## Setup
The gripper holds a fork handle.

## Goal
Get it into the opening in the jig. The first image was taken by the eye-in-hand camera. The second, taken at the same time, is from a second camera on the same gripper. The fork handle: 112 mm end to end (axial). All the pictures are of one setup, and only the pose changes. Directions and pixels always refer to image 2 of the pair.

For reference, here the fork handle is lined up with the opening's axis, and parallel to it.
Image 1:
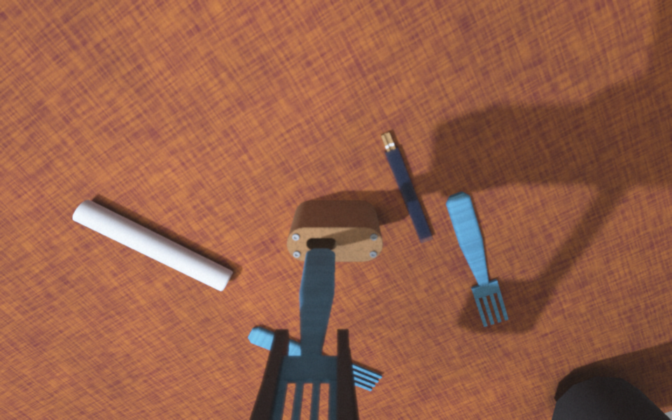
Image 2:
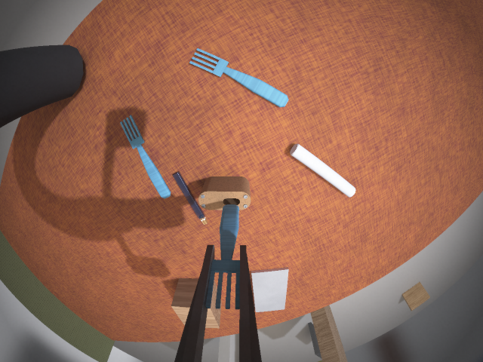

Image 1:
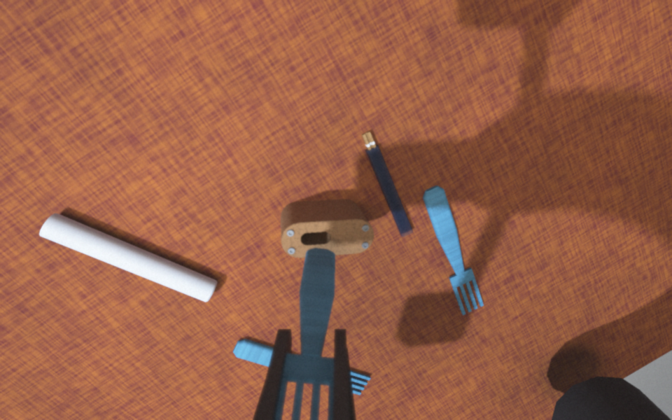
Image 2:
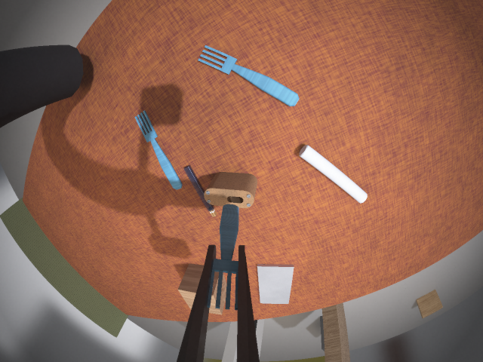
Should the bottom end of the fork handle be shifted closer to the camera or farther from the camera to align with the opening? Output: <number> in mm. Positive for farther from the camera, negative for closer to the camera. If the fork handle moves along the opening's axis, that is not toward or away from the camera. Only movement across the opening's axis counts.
1.1

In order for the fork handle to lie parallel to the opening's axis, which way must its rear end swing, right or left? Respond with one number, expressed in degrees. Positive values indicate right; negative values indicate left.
-7

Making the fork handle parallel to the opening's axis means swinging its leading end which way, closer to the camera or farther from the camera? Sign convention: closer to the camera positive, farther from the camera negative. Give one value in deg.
7
